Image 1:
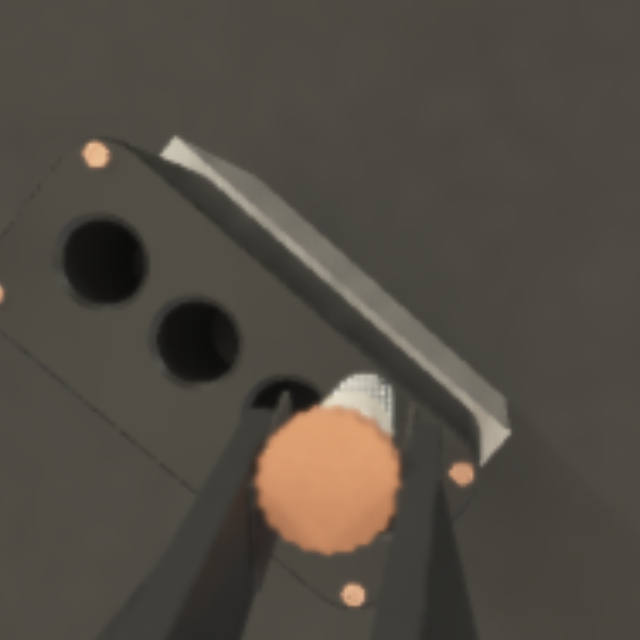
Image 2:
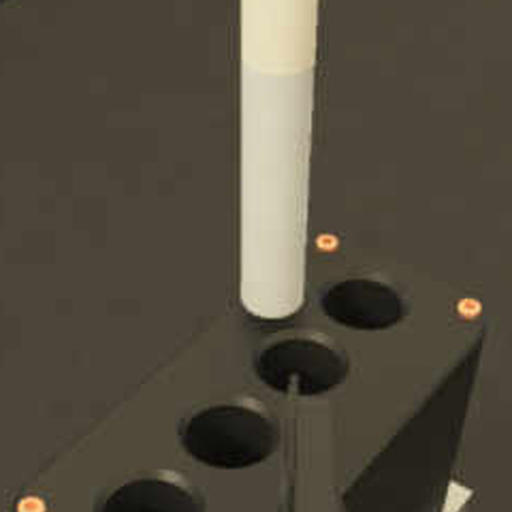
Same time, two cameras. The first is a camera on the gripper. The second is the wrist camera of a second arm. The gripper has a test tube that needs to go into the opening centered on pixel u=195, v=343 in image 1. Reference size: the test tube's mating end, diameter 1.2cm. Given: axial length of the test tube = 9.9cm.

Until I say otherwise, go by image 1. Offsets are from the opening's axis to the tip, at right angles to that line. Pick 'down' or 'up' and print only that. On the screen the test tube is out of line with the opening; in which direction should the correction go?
up

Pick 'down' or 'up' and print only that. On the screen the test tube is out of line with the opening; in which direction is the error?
down

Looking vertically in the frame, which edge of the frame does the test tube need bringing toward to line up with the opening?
The top edge

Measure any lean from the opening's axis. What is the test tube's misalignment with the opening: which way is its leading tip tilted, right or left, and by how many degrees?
Left, 4 degrees

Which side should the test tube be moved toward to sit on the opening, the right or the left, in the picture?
left

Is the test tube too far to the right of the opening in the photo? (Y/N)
Y

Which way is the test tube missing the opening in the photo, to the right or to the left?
It's missing it to the right.
